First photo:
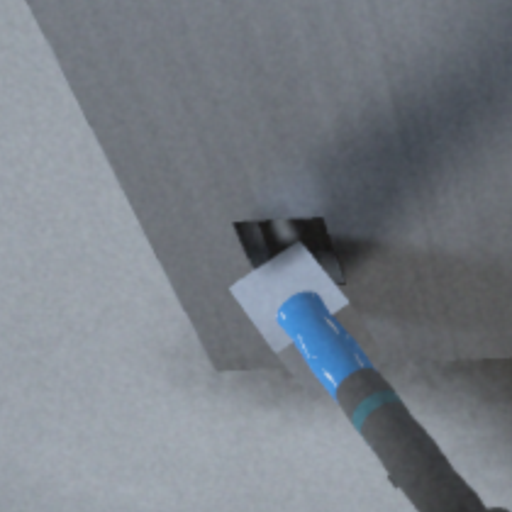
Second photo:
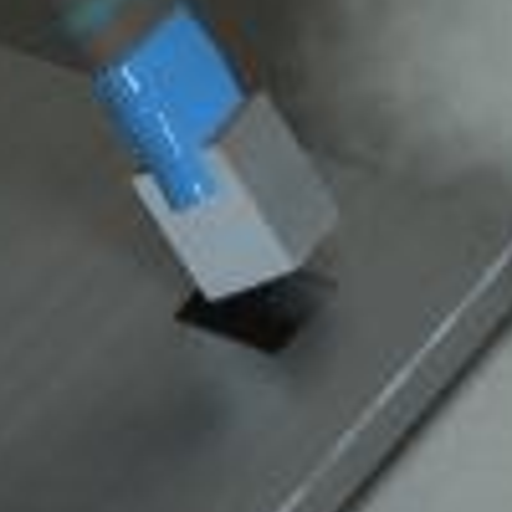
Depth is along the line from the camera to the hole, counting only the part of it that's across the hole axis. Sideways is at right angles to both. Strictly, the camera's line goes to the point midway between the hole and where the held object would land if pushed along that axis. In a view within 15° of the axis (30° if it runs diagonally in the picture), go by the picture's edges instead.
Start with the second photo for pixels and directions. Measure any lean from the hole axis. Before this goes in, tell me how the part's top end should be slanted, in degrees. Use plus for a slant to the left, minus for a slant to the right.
-27°

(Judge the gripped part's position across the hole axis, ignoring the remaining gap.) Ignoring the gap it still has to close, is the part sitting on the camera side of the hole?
No

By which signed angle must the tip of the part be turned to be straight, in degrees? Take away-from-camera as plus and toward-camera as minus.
+22°

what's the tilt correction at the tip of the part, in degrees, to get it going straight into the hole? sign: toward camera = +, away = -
-22°

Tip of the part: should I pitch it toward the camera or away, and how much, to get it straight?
Away, 22°

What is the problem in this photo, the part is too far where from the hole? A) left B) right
B

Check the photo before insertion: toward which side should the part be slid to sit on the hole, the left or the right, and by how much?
The left, 1.6 mm

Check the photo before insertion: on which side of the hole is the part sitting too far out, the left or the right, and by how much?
The right, 1.6 mm
